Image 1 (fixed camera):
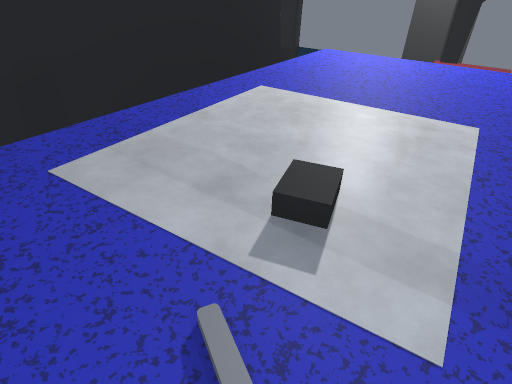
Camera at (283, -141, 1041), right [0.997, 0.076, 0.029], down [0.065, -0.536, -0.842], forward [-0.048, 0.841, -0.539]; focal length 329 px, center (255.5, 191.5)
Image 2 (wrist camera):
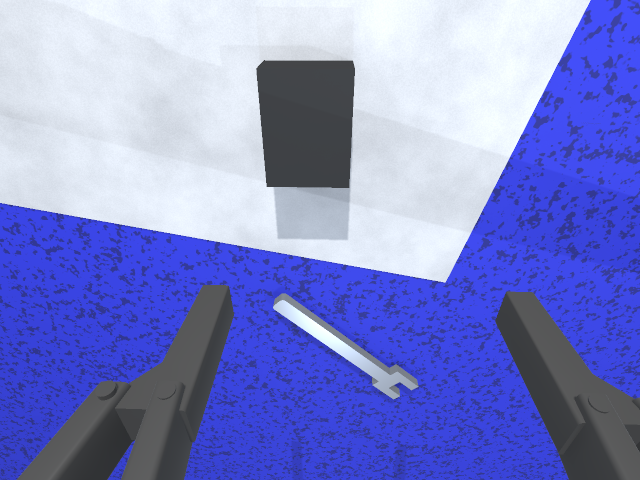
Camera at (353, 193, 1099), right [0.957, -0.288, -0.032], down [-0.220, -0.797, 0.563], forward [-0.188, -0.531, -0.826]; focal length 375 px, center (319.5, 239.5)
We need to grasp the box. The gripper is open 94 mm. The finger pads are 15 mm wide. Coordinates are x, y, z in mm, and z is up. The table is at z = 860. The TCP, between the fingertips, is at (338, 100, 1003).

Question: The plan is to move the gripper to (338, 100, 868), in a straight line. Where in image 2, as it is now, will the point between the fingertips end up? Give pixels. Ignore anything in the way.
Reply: (350, 157)

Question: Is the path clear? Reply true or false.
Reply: false
